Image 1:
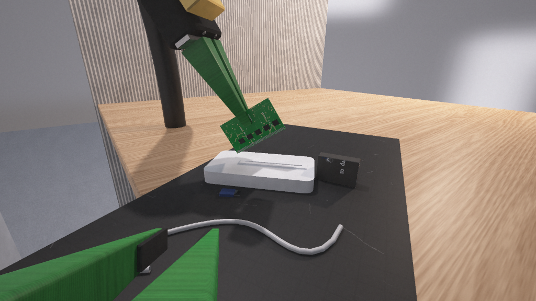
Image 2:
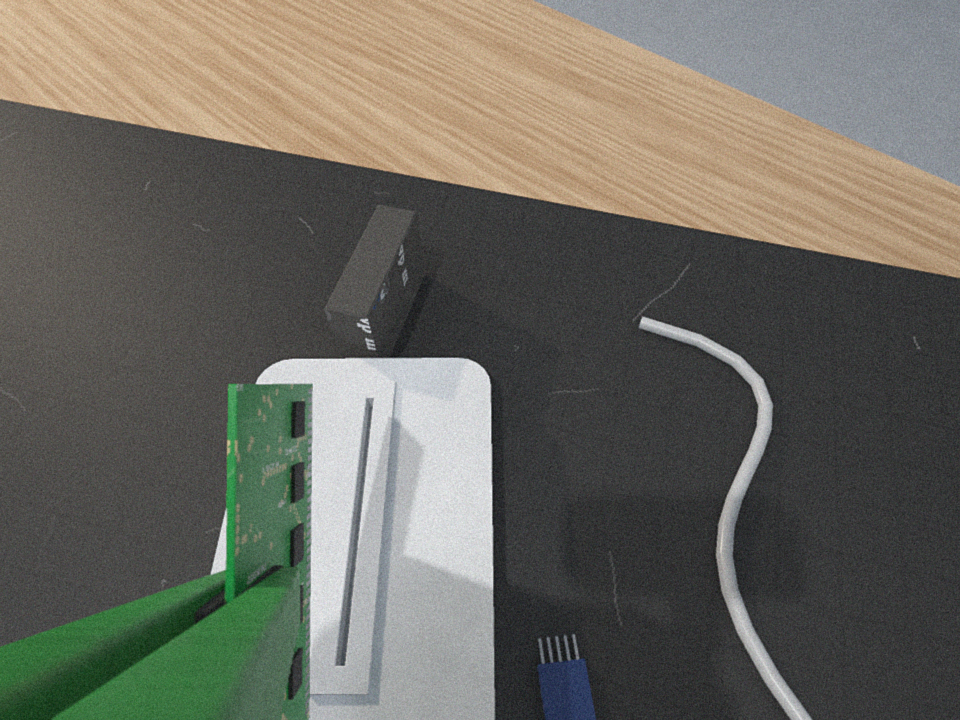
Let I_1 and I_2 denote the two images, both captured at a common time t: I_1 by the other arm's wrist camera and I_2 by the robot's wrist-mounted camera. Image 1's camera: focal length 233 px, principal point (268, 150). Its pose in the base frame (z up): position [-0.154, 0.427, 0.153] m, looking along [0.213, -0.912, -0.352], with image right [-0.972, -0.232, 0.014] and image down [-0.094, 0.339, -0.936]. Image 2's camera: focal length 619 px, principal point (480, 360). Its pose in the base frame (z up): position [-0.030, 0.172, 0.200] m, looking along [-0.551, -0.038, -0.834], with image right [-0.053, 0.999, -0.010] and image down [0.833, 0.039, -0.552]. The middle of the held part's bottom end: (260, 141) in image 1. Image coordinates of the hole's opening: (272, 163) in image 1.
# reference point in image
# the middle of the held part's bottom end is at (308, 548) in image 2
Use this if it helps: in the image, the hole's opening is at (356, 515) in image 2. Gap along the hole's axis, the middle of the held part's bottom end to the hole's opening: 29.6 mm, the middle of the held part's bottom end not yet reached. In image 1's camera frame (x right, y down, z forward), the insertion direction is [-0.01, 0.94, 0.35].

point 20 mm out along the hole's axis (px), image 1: (273, 150)
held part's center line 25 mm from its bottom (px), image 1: (251, 126)
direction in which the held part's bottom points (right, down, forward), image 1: [0.50, 0.84, 0.22]
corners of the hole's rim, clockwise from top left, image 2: (365, 399), (373, 399), (345, 661), (335, 661)
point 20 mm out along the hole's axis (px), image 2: (344, 490)
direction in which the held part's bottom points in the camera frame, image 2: [0.00, 0.04, 1.00]
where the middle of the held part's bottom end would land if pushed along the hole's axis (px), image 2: (333, 579)
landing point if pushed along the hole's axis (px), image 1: (260, 160)
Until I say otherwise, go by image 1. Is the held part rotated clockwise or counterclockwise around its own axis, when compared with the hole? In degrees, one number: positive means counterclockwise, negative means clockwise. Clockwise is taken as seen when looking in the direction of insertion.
-0.3
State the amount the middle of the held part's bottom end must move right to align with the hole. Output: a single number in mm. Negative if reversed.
17.7
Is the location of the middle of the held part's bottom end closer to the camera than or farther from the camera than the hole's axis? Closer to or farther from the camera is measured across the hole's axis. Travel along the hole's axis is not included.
farther
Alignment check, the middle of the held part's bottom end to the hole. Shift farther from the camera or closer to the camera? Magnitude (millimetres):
closer, 8.0 mm
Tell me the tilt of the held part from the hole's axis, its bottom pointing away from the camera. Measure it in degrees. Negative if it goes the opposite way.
-6.0
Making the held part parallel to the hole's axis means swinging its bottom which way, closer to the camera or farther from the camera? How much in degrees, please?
farther, 6.0 degrees
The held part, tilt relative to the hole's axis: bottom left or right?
right
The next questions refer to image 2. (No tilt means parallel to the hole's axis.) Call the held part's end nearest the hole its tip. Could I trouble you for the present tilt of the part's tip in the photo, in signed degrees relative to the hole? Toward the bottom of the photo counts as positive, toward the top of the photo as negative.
-31.5°
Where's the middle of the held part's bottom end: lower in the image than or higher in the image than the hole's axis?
lower
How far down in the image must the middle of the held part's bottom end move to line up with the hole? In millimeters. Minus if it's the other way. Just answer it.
-18.8
